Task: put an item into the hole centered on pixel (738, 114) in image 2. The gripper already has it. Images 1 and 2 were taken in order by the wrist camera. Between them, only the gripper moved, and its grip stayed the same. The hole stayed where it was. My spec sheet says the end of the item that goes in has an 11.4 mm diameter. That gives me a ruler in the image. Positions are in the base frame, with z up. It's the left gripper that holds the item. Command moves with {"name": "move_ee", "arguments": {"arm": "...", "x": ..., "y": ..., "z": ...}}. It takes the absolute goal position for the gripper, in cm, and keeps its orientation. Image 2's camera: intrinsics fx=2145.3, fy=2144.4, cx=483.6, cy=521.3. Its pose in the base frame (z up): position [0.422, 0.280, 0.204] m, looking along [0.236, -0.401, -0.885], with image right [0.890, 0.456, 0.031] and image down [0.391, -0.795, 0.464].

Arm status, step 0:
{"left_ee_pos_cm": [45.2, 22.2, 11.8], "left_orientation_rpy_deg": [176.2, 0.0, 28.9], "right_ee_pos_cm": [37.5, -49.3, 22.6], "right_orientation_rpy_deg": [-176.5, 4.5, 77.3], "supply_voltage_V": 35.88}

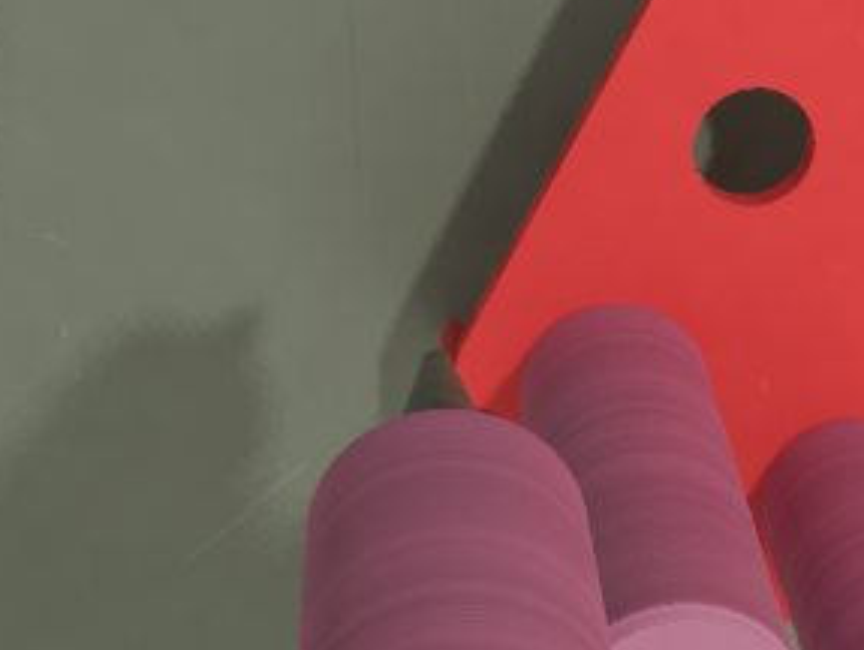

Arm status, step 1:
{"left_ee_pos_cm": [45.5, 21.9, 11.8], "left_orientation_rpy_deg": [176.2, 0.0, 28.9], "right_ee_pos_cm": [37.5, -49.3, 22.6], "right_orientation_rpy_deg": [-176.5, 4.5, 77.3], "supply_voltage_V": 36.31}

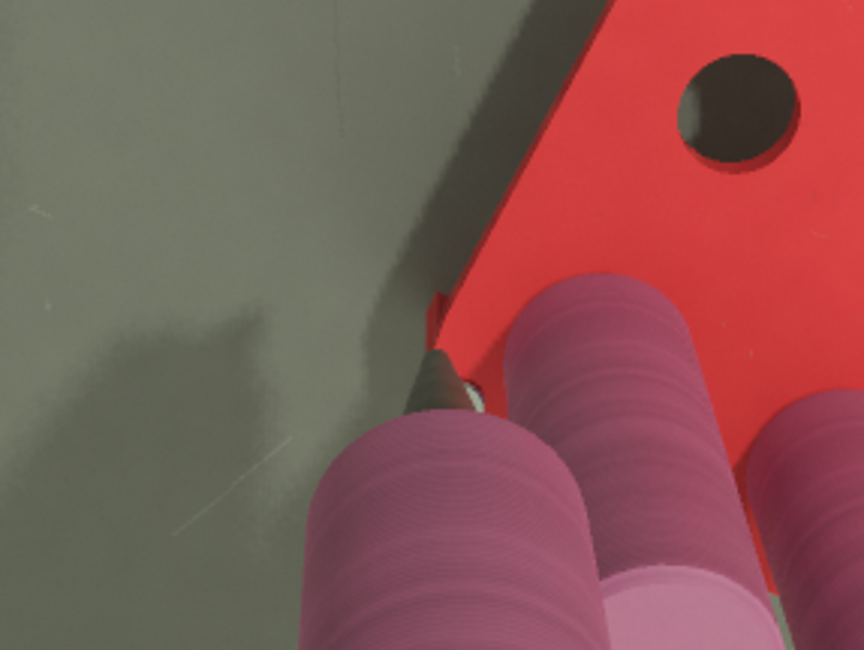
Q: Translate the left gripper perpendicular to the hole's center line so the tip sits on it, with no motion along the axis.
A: {"name": "move_ee", "arguments": {"arm": "left", "x": 47.8, "y": 24.0, "z": 11.8}}
